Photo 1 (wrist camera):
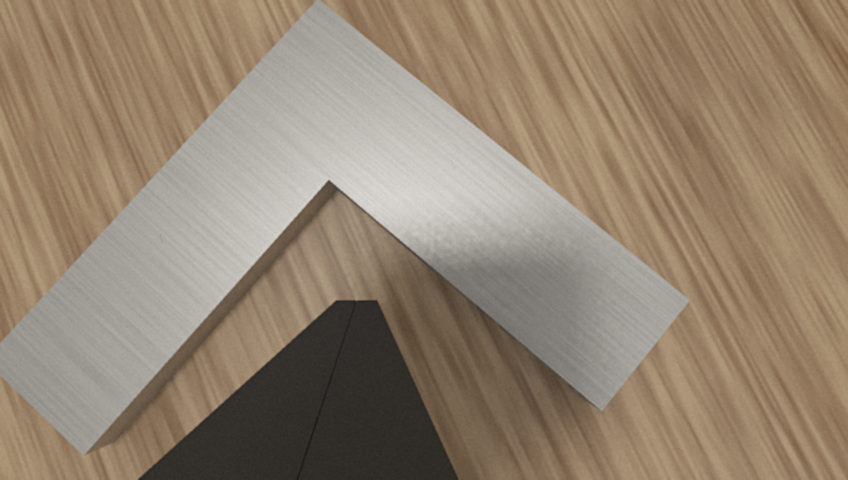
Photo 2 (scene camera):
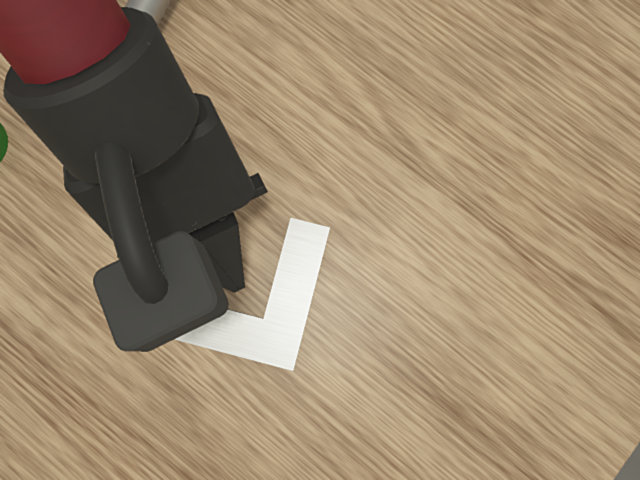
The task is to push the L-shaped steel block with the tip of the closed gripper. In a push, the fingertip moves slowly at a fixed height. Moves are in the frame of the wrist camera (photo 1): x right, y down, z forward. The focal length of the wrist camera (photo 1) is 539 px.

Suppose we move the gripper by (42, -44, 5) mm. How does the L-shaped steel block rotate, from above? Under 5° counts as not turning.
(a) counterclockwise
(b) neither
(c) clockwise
a
